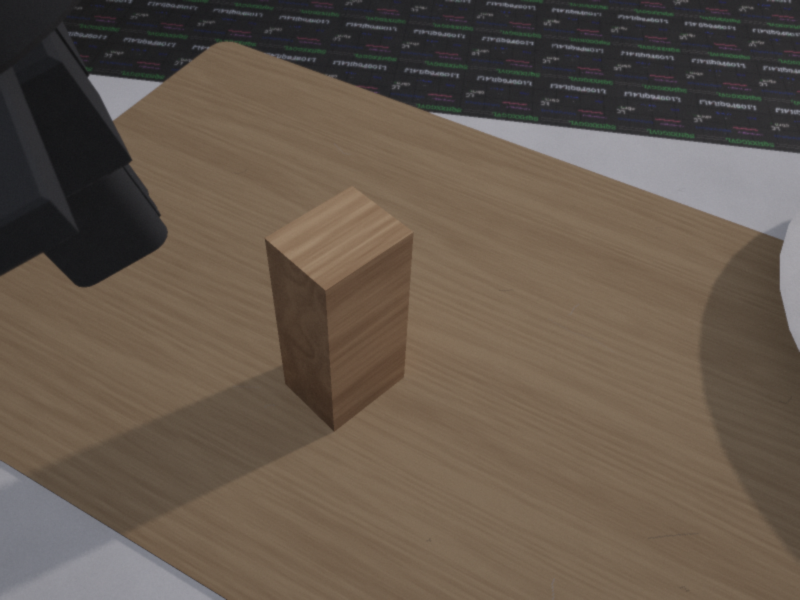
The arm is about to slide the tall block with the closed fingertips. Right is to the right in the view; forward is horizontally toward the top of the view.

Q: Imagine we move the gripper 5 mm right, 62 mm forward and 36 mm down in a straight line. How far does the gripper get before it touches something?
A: All the way
